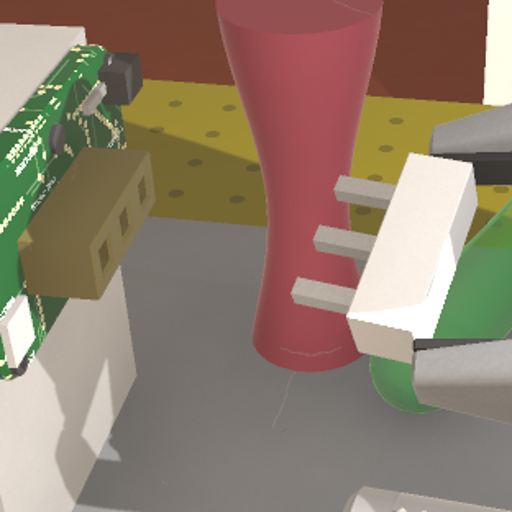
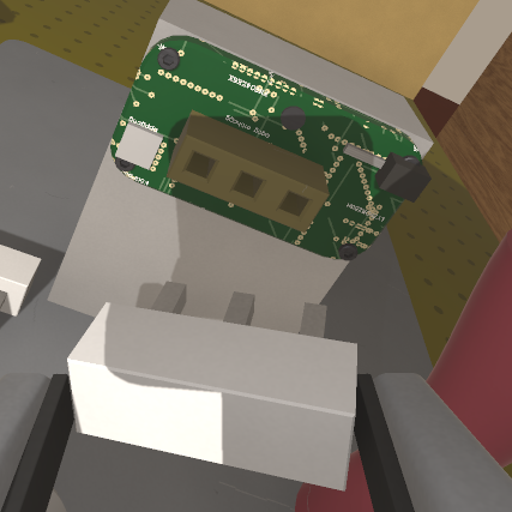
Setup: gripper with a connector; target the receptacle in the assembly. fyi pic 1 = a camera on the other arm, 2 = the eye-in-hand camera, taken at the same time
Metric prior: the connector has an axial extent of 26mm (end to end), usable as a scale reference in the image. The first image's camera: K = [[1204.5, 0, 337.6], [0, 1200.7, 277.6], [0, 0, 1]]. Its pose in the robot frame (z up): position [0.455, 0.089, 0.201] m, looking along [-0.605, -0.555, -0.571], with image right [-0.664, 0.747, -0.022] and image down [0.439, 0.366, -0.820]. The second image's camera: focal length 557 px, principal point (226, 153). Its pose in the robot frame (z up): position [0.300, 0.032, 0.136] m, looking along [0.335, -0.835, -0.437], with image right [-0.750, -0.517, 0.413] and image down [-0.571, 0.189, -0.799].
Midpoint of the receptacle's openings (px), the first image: (126, 222)
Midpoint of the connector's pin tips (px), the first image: (317, 237)
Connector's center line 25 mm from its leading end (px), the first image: (443, 262)
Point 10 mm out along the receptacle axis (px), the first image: (175, 225)
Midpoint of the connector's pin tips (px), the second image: (244, 301)
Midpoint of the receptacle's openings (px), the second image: (248, 186)
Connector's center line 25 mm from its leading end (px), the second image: (204, 419)
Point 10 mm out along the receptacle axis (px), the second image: (247, 210)
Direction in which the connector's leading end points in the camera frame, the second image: [0.23, -0.37, 0.90]
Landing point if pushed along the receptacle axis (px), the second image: (246, 186)
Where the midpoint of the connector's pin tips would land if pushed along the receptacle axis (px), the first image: (125, 223)
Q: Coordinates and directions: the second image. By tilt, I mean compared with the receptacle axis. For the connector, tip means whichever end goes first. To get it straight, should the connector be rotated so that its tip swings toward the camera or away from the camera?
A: Toward the camera
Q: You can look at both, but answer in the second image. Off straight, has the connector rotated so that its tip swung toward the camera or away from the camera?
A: Away from the camera
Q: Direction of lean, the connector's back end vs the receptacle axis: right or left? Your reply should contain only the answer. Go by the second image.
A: Left
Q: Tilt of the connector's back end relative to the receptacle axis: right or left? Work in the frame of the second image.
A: Left
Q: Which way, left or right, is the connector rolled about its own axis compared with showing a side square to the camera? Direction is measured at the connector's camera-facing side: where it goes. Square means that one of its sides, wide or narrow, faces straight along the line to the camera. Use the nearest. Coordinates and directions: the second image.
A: Left
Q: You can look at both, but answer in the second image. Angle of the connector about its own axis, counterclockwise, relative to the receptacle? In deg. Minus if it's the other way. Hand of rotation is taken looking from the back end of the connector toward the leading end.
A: 25
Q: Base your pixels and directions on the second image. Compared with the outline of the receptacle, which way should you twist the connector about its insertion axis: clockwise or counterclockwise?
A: Twist it clockwise.
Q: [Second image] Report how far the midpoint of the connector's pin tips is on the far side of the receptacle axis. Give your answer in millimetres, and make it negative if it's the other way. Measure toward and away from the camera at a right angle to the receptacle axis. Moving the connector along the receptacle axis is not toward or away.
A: 0
